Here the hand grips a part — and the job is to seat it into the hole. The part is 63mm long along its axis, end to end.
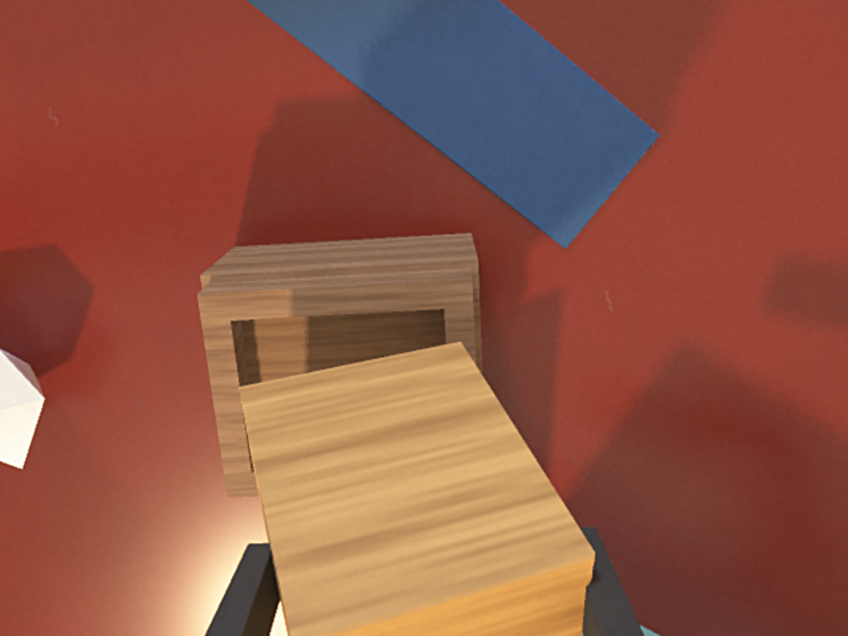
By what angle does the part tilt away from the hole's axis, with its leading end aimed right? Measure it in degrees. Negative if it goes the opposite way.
-22
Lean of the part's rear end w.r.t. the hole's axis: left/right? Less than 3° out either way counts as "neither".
right
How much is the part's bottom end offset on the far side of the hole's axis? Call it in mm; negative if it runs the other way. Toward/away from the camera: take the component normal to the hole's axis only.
2
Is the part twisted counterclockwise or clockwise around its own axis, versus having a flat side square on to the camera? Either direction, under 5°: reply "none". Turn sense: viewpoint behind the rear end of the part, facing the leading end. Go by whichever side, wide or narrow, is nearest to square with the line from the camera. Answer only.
clockwise
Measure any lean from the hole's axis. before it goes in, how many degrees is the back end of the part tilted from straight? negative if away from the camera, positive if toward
-11°
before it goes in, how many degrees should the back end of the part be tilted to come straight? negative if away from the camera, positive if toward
+11°
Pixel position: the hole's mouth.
(344, 393)
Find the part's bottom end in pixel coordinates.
(358, 429)
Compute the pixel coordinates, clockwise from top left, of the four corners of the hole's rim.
(230, 320), (444, 308), (452, 461), (251, 472)
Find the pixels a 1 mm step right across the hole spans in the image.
4.1
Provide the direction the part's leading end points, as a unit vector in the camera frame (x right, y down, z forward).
[-0.32, -0.53, 0.79]
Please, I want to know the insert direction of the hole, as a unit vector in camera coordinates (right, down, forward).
[0.00, -0.29, 0.96]
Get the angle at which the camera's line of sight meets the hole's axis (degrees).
23°
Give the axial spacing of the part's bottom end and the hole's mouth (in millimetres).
13 mm
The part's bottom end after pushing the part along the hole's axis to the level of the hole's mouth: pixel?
(363, 406)
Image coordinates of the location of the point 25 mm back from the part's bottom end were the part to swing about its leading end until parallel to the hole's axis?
(347, 482)
